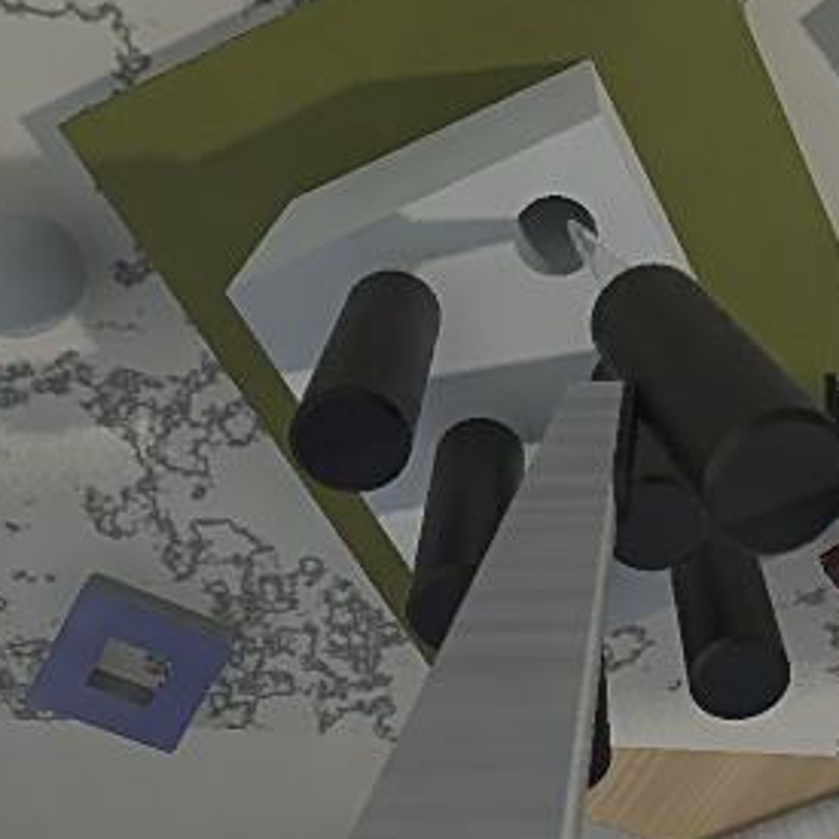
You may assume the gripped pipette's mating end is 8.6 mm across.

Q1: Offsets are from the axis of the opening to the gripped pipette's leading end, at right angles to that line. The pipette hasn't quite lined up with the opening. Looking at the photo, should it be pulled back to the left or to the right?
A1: It should be pulled back to the left.

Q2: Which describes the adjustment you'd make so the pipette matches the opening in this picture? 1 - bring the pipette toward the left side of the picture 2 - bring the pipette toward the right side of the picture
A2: 1

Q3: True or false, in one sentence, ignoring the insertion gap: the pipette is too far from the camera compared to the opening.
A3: False, it is not too far from the camera.

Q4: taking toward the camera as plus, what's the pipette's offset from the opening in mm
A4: +2.5 mm

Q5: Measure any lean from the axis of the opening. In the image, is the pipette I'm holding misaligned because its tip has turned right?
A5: No
